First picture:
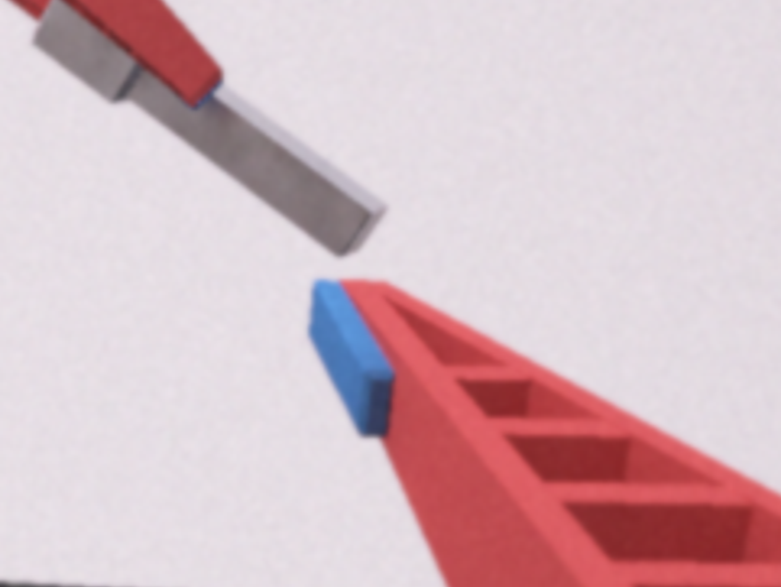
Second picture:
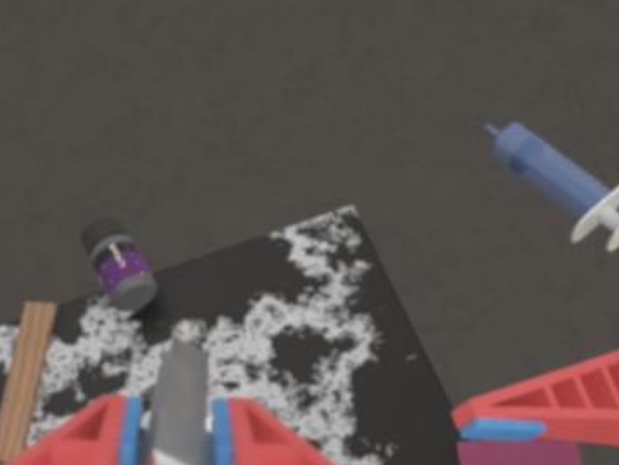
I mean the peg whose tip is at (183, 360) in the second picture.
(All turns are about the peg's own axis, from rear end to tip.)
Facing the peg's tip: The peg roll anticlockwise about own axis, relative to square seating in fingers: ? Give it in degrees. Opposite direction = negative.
26

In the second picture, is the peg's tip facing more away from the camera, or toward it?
away
